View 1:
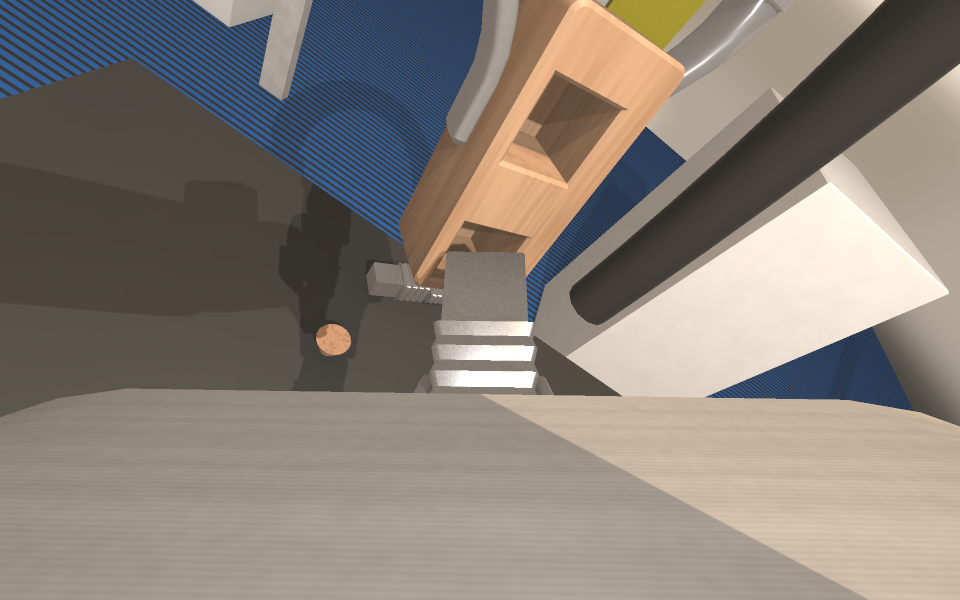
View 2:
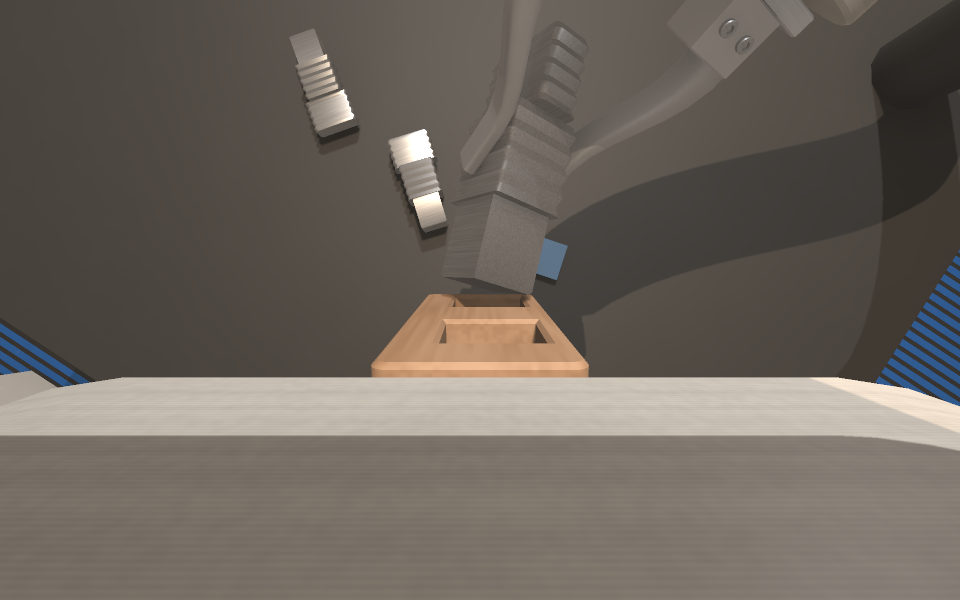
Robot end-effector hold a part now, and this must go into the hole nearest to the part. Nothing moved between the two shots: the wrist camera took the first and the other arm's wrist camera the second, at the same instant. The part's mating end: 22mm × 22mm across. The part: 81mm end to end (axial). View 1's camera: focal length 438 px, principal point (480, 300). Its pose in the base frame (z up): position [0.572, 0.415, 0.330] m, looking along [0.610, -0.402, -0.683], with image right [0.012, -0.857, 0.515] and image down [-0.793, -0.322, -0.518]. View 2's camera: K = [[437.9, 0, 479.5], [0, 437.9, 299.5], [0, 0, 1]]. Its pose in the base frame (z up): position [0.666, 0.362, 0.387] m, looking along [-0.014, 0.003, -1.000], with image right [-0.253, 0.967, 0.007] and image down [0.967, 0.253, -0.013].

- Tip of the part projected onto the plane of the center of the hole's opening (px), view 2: (484, 299)
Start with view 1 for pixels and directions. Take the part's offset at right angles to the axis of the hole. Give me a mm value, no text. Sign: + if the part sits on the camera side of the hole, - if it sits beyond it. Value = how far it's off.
-1.9
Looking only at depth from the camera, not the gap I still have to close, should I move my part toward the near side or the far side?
Toward the near side.
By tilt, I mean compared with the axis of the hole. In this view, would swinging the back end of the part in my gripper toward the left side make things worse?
Yes
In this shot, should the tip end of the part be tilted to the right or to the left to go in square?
It should be tilted to the left.
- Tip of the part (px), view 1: (485, 274)
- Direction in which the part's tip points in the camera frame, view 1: [0.02, -0.83, 0.56]
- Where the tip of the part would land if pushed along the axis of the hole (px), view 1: (480, 263)
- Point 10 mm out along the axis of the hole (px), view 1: (489, 283)
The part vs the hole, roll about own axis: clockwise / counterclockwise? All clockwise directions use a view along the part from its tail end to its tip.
Counterclockwise
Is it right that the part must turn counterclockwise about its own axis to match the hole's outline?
No
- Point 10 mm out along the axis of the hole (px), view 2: (488, 269)
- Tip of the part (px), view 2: (484, 285)
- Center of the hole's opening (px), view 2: (488, 300)
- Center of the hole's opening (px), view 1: (480, 259)
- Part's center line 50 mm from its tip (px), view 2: (518, 140)
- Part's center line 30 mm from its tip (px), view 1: (484, 364)
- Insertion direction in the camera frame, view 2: [0.00, 0.99, 0.15]
